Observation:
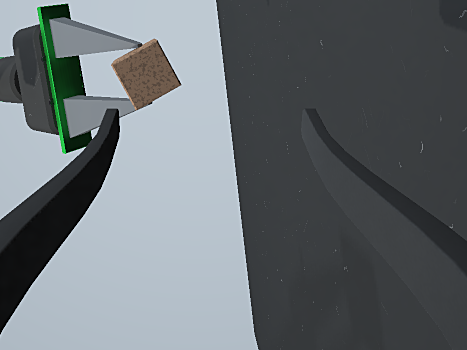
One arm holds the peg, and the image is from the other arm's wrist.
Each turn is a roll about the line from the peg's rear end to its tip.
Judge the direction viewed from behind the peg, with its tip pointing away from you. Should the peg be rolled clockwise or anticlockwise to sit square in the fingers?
Anticlockwise
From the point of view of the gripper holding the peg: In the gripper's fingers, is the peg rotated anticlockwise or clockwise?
Clockwise
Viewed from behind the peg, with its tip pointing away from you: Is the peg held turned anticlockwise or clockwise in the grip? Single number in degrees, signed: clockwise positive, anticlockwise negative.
18
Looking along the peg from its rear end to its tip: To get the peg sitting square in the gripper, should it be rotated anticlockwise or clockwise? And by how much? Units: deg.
Anticlockwise, 18 deg
